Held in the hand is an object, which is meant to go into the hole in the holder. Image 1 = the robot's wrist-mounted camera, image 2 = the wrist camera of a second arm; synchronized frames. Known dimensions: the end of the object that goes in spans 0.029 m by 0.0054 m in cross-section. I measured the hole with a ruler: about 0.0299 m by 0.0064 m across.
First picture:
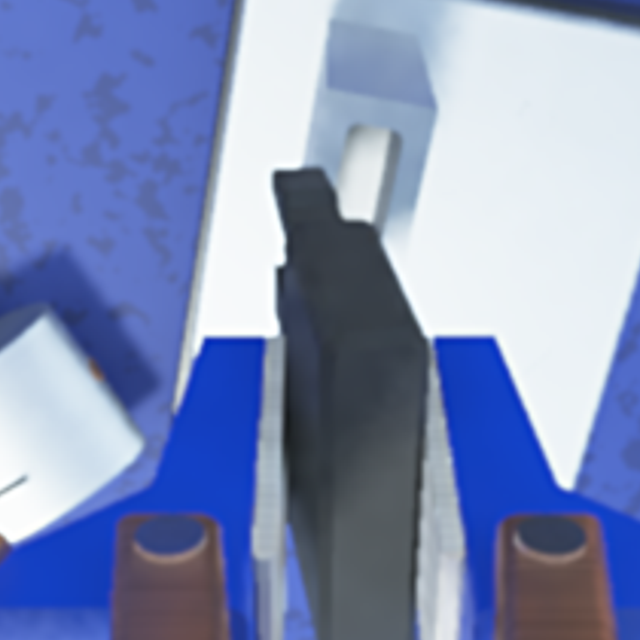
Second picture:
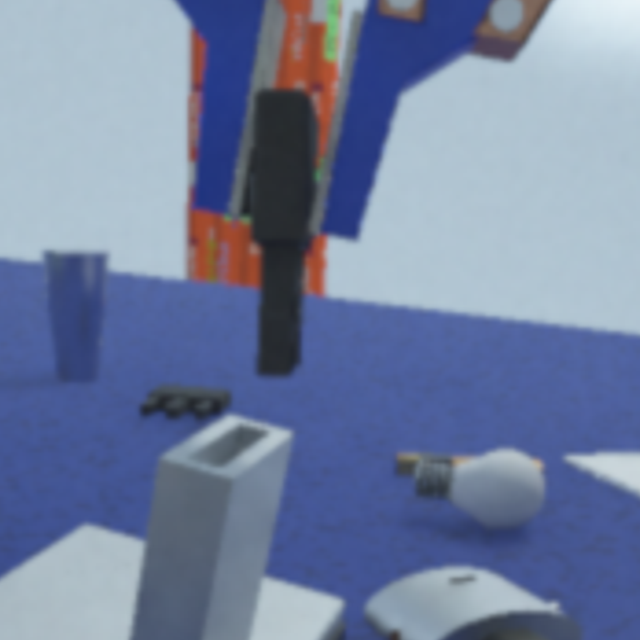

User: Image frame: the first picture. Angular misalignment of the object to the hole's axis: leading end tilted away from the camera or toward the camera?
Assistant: toward
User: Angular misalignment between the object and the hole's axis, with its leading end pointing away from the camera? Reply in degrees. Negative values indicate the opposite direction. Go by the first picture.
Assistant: -6
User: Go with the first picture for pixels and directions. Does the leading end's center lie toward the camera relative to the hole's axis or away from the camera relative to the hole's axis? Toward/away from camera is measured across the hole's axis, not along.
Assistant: toward
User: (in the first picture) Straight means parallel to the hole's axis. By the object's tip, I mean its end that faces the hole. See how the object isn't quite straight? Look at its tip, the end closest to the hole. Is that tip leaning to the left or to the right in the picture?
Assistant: Left
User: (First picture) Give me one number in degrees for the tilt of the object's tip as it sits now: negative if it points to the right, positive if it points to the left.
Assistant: +10°
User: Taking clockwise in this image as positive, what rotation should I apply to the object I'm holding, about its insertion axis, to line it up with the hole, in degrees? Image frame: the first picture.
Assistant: +11°
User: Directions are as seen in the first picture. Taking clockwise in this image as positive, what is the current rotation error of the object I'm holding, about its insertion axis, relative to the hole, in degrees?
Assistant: -11°
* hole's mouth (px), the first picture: [351, 254]
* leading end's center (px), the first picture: [298, 284]
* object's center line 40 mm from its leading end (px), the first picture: [372, 515]
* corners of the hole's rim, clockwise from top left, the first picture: [348, 122], [405, 132], [353, 375], [301, 367]
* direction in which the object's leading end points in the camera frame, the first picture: [-0.16, -0.53, 0.84]
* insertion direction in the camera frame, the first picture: [0.01, -0.44, 0.90]
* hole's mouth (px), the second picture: [231, 444]
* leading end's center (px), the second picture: [279, 370]
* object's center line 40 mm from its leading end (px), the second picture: [289, 107]
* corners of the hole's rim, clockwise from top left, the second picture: [184, 458], [240, 422], [273, 431], [221, 468]
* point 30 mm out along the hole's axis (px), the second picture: [265, 265]
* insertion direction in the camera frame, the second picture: [-0.19, 0.90, 0.39]
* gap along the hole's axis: 14.5 mm
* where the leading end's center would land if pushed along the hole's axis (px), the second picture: [262, 454]
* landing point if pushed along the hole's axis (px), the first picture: [301, 239]
